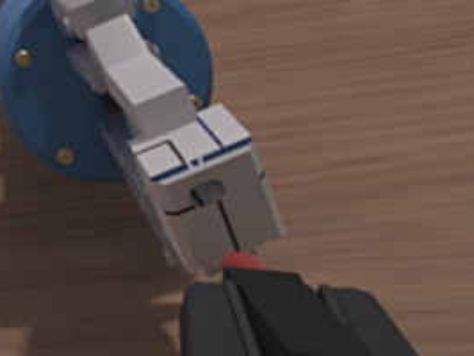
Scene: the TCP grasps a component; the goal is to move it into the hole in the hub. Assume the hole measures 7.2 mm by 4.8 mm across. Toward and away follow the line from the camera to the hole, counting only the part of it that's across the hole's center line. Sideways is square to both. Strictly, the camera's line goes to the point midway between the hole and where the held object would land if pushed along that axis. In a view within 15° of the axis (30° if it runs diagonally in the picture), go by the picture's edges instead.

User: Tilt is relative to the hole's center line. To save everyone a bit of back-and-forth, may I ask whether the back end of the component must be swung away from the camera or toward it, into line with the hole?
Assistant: Away

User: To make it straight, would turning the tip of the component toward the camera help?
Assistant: Yes

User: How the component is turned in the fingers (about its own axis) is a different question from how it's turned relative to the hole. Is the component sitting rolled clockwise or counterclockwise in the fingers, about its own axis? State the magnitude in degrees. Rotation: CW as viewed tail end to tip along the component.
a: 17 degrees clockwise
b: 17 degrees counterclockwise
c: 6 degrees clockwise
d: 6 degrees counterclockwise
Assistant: c

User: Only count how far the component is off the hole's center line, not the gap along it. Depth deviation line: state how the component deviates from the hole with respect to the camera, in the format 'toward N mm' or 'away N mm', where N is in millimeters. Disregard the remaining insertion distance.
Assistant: away 7.8 mm

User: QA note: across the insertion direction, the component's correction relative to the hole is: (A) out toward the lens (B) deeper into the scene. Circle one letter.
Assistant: A

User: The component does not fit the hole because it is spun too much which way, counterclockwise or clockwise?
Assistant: clockwise

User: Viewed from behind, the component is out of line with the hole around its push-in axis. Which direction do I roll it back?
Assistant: Counterclockwise
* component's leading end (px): [240, 263]
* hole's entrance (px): [207, 193]
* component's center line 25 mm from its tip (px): [308, 349]
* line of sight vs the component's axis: 34 degrees
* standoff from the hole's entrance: 10.3 mm
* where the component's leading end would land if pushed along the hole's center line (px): [216, 230]
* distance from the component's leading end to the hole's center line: 8.2 mm
